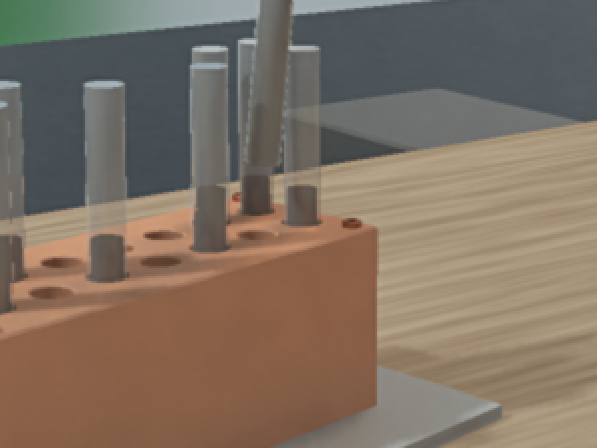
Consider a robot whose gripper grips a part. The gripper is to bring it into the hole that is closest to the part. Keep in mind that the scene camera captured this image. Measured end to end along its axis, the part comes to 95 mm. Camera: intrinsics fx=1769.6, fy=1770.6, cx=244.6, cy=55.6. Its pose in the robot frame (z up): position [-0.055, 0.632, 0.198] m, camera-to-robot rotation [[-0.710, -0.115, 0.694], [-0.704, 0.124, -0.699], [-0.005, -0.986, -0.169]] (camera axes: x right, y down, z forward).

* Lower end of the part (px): (262, 165)
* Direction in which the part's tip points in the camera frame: [-0.08, 0.99, 0.07]
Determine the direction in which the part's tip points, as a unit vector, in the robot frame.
[-0.01, 0.13, -0.99]
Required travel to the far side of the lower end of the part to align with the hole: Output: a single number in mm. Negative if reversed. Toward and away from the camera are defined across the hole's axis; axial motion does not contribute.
0.8
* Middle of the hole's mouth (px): (257, 234)
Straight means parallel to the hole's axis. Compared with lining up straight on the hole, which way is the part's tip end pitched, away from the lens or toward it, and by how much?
Toward the lens, 6°
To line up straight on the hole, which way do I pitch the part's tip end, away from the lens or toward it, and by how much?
Away from the lens, 6°
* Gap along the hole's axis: 20.8 mm
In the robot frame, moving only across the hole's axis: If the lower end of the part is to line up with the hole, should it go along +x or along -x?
+x
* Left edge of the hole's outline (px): (237, 234)
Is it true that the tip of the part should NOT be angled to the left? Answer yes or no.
yes
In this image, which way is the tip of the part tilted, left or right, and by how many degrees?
Left, 5 degrees
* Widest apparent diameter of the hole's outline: 39 px
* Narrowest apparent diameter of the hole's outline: 10 px
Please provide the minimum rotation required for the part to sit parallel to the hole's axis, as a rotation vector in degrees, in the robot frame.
[-8, 0, 0]
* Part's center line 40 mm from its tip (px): (274, 27)
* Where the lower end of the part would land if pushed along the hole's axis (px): (262, 235)
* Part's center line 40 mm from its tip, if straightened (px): (261, 27)
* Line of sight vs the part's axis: 82°
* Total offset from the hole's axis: 1.8 mm
